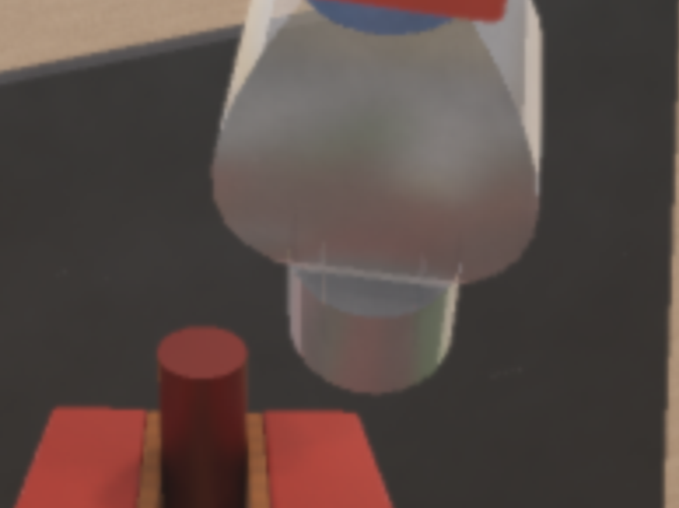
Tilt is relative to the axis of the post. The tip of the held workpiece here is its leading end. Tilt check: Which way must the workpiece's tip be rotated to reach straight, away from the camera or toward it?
The tip must be rotated 25° toward the camera.
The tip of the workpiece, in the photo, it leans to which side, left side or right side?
right
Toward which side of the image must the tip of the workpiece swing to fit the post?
Left
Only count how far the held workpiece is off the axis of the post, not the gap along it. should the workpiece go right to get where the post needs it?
no
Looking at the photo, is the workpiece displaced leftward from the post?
No
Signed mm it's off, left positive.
-13.5 mm
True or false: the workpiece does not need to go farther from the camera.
False
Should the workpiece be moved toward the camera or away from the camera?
away from the camera
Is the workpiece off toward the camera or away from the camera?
toward the camera
